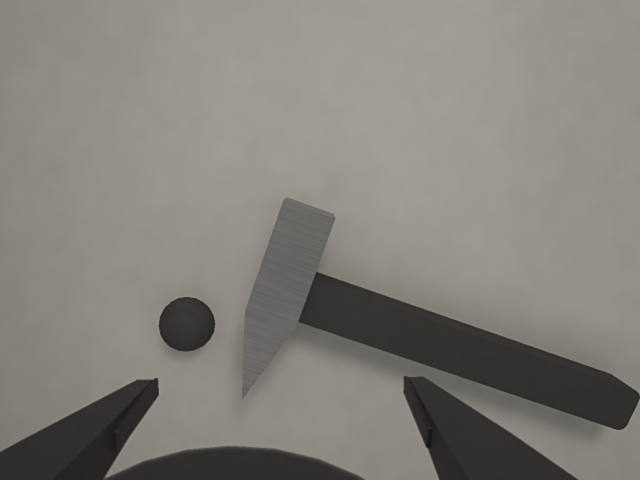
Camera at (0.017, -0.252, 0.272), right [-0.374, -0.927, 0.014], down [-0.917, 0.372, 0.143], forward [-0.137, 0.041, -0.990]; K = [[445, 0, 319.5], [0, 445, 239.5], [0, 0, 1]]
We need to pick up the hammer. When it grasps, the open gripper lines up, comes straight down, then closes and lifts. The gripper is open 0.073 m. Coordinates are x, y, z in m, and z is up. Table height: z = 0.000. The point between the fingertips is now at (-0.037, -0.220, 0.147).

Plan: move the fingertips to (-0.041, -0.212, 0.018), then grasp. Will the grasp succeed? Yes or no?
No
